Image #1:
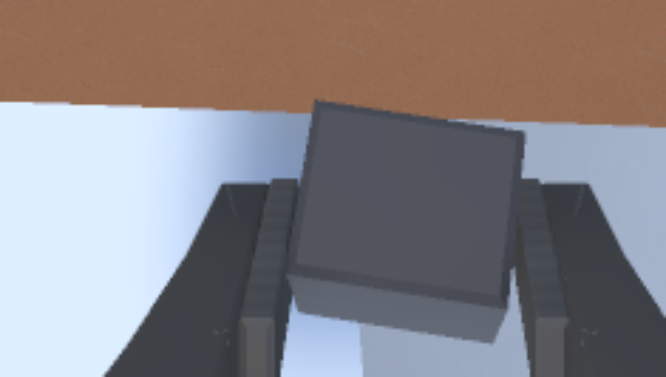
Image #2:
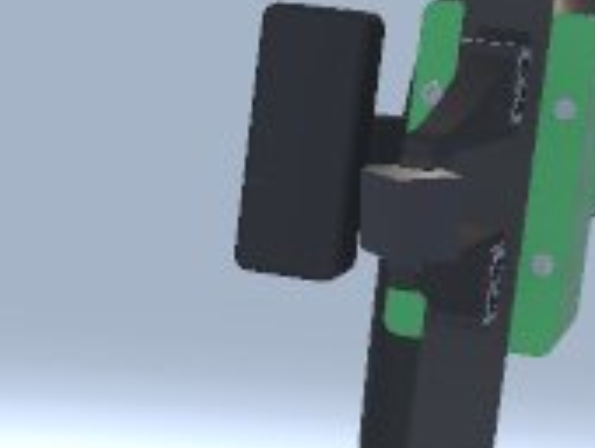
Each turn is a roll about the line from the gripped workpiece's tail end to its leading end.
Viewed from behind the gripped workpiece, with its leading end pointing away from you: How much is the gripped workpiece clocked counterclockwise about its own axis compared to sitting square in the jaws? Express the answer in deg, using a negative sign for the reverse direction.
-8

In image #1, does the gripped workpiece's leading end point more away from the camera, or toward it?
Away

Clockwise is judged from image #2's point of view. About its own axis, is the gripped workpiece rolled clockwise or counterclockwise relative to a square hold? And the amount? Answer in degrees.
8° counterclockwise
